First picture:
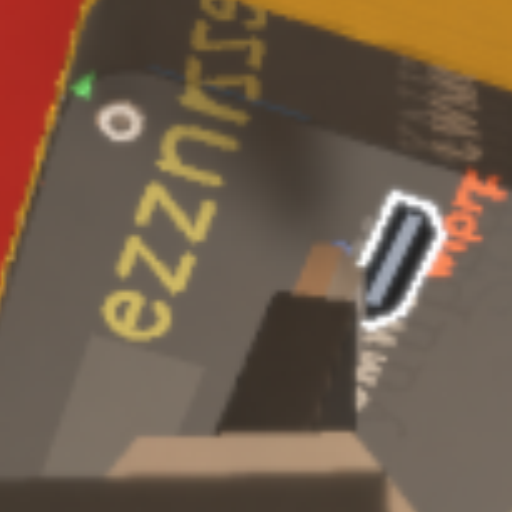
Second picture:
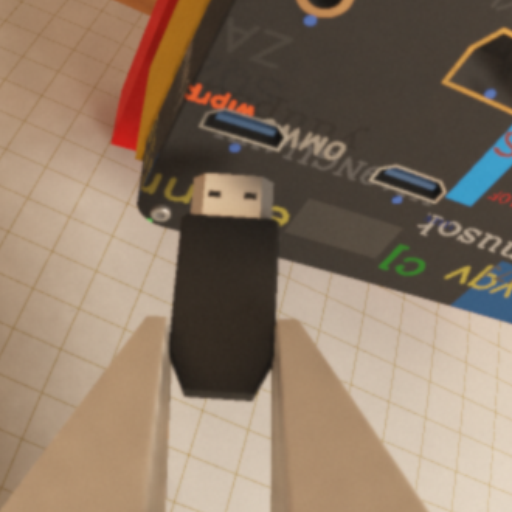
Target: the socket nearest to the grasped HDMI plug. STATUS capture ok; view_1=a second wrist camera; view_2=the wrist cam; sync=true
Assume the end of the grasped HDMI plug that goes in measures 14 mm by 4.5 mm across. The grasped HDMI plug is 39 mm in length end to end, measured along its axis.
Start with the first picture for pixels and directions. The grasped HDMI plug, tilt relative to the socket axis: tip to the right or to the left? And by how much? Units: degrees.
right, 11 deg
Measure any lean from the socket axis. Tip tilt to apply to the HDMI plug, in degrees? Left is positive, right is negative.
+11°
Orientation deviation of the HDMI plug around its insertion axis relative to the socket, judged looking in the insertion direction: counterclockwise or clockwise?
counterclockwise
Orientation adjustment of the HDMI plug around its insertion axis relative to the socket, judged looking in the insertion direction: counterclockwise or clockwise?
clockwise
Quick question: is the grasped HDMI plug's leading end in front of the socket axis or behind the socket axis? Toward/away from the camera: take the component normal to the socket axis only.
in front
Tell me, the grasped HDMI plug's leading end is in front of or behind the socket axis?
in front
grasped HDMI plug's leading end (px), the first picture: (339, 307)
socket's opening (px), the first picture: (393, 265)
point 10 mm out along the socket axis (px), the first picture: (392, 332)
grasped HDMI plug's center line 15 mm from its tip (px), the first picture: (300, 412)
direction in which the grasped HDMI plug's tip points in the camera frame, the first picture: [0.26, -0.62, 0.74]
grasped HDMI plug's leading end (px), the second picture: (233, 180)
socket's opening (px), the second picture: (245, 127)
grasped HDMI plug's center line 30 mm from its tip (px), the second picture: (222, 341)
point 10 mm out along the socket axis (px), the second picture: (244, 168)
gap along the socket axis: 9 mm
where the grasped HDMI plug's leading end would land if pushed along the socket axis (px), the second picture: (235, 146)
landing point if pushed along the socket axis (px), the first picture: (342, 250)
